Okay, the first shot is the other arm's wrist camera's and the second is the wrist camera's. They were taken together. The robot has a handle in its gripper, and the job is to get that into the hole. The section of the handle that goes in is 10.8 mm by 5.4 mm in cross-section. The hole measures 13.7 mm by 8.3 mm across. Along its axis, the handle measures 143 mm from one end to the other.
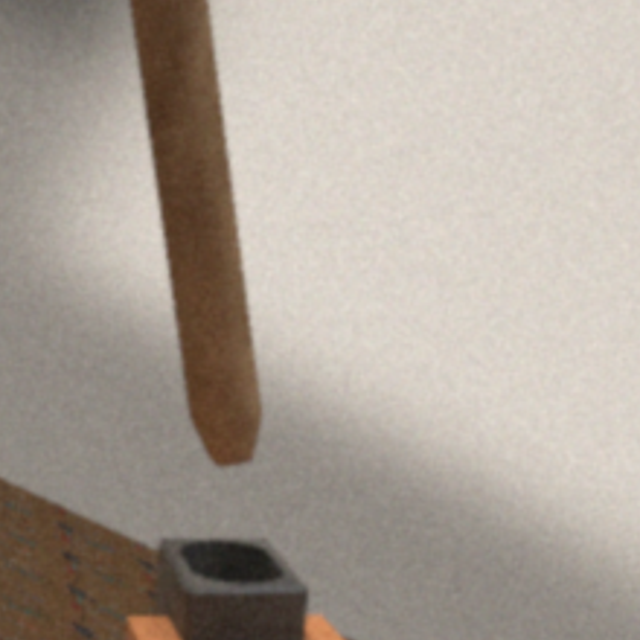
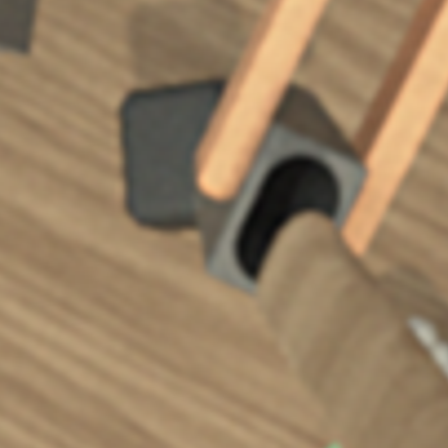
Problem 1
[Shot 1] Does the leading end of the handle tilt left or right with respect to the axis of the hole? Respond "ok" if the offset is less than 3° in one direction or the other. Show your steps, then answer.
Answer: Leading end at (230, 458)
30 mm back along its center line: (183, 114)
If it were straight, that would be at (254, 105)
The difference has a component of 71.4 px left
At about 12.16 px/mm, that's 71.4 / 12.16 = 5.9 mm
Its tail end leans asin(5.9 / 30) = 11° that way, so its leading end points right
Answer: right
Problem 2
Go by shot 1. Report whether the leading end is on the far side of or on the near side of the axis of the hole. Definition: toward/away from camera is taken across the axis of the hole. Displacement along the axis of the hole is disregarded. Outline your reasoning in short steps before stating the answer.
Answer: Leading end at (230, 458), hole at (230, 560)
Gap along the axis ≈ 9.1 mm
Pushed straight in, it lands at (224, 555)
Its miss has a component of 4.9 px to the far side
Scale that way ≈ 3.1 px/mm
Offset = 4.9 / 3.1 = 1.6 mm
Answer: far side
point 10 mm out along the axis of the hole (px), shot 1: (237, 453)
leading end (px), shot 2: (287, 255)
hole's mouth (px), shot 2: (287, 221)
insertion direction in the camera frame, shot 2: [0.01, -0.34, 0.94]
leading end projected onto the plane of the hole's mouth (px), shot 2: (281, 238)
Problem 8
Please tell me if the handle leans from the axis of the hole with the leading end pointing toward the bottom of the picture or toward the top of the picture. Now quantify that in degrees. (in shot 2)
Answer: up, 8°
